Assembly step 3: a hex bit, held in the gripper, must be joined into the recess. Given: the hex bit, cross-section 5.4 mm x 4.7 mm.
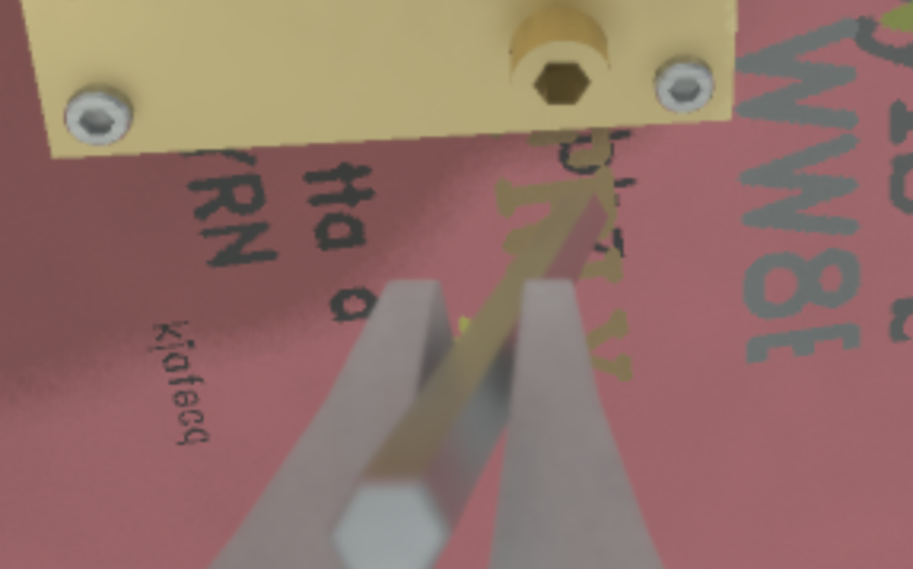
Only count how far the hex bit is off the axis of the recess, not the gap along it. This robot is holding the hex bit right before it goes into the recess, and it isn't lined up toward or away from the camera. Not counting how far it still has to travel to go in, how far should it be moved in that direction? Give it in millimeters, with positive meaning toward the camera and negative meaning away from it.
+4 mm

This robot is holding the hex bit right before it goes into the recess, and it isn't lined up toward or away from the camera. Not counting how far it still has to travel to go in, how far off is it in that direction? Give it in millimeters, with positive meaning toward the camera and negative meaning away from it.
-4 mm

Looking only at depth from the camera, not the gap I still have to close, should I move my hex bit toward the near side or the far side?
Toward the near side.

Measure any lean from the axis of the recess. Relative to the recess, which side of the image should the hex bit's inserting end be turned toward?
Left

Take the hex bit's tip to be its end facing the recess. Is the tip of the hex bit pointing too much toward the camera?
No
